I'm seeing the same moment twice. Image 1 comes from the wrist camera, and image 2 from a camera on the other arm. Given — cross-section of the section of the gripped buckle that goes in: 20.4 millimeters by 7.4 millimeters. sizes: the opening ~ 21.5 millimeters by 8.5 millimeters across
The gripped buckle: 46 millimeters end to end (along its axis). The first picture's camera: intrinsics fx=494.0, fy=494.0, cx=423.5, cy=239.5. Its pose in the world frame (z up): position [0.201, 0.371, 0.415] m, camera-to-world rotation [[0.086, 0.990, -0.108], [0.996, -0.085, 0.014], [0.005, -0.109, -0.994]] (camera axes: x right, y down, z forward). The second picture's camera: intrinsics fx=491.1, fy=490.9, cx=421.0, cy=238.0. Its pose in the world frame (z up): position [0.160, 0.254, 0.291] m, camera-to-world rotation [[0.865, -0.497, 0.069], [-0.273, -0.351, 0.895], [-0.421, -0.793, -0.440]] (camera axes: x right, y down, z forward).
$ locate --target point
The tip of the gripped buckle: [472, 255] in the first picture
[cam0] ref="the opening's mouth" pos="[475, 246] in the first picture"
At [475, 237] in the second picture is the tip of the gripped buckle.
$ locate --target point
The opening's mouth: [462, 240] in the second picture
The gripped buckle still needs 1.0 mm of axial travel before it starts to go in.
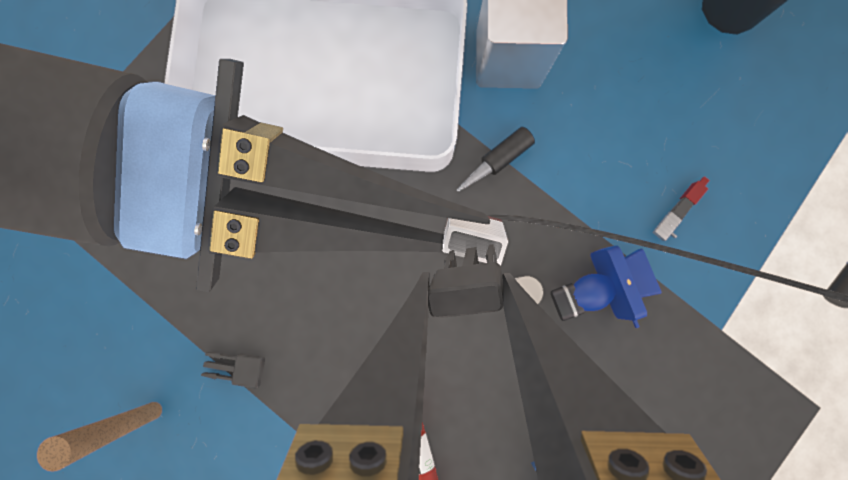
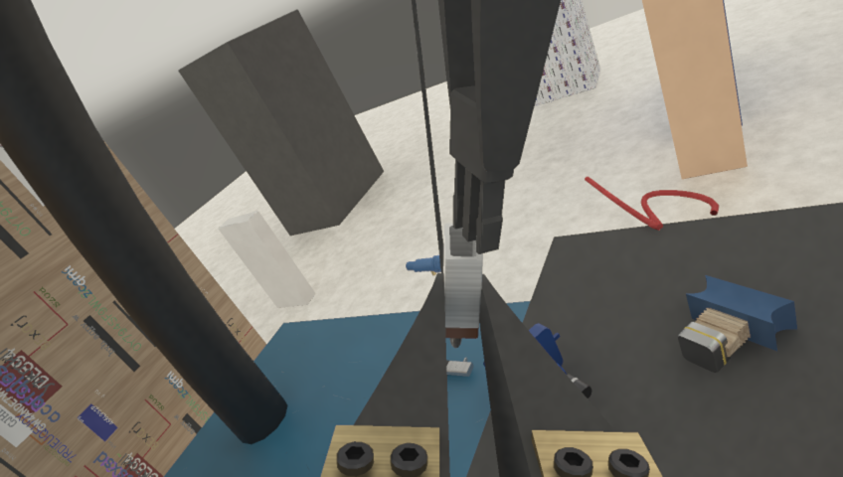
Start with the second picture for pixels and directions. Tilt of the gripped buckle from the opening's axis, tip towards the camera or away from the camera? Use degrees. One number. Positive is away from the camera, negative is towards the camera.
4.8
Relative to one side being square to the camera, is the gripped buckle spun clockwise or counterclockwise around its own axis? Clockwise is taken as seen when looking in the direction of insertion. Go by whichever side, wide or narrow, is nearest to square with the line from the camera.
counterclockwise
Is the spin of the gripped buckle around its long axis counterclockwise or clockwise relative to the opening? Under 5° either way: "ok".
counterclockwise
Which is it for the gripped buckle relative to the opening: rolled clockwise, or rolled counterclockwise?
counterclockwise
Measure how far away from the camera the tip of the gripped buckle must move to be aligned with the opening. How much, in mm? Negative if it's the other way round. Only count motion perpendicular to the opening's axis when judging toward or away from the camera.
-0.5
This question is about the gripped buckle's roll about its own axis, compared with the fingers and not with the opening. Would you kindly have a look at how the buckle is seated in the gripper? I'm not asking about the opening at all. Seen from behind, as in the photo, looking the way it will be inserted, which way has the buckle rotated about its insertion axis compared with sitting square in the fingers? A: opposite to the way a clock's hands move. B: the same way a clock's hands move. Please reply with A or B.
A
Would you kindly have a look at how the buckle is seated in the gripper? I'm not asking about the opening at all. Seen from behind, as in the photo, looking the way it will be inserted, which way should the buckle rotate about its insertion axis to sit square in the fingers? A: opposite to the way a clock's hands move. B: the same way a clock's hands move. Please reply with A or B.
B
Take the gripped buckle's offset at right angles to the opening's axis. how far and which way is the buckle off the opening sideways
4.0 mm right
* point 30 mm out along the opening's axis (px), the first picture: [477, 273]
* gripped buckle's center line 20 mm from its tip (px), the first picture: [469, 273]
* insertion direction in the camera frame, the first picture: [0.07, -0.31, 0.95]
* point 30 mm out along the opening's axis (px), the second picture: [466, 152]
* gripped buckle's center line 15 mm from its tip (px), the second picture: [477, 197]
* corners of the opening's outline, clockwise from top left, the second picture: [449, 225], [473, 225], [477, 256], [450, 256]
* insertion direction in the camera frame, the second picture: [0.00, 0.88, 0.47]
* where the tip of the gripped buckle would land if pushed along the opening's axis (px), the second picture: [474, 240]
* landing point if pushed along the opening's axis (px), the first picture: [472, 255]
